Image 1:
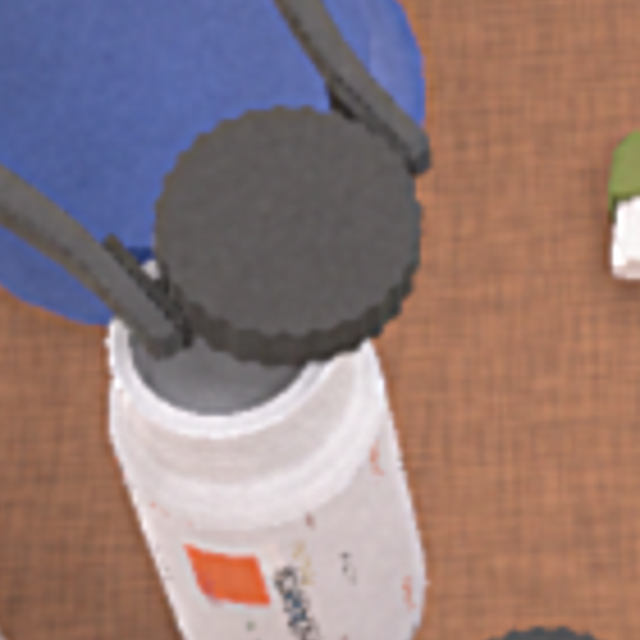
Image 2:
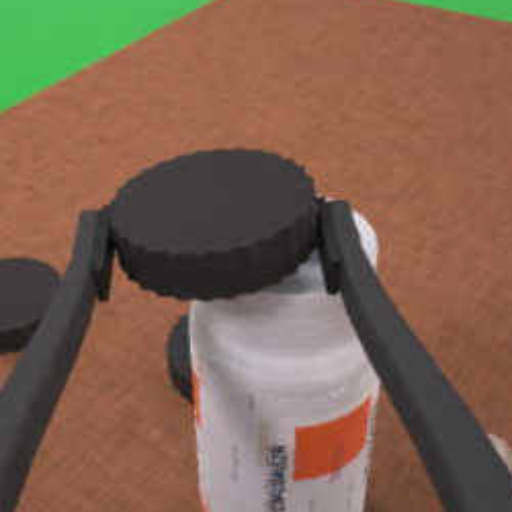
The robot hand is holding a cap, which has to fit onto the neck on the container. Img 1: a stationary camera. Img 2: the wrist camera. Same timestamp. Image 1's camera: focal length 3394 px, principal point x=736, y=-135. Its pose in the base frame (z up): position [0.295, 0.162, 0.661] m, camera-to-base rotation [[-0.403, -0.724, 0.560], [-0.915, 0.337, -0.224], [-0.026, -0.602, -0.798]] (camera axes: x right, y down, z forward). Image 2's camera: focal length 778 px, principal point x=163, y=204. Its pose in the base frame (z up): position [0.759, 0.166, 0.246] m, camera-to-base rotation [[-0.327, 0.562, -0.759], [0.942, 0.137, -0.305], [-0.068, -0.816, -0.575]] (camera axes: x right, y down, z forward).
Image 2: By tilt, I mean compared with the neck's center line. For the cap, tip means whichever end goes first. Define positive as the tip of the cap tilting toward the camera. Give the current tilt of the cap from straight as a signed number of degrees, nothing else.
4.6
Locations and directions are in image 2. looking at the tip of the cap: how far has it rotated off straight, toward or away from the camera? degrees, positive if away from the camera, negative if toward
-4.6°
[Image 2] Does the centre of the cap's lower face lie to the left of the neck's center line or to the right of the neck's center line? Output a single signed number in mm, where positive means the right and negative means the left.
-17.0
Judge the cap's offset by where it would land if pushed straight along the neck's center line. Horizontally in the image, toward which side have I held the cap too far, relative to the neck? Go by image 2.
The left.
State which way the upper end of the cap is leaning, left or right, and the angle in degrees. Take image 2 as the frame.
Left, 5.8 degrees
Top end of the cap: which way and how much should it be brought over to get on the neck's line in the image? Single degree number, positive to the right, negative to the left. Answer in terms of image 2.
5.8°
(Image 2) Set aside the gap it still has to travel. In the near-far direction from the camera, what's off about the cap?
It's too near the camera.
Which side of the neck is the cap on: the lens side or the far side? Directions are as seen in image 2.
the lens side
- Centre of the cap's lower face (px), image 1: x=288, y=252
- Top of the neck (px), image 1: x=224, y=330
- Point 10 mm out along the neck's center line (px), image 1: x=216, y=302
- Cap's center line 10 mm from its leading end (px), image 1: x=288, y=223
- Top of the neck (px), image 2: x=288, y=238
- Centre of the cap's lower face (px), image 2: x=216, y=239
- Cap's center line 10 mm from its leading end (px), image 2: x=211, y=203
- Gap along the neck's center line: 3.2 mm
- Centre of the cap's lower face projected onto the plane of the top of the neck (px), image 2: x=216, y=250
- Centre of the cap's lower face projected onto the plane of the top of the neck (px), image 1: x=290, y=261
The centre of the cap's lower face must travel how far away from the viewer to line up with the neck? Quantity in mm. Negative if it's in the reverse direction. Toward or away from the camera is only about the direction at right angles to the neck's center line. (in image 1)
-10.0
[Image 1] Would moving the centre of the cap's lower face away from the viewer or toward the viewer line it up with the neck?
Toward
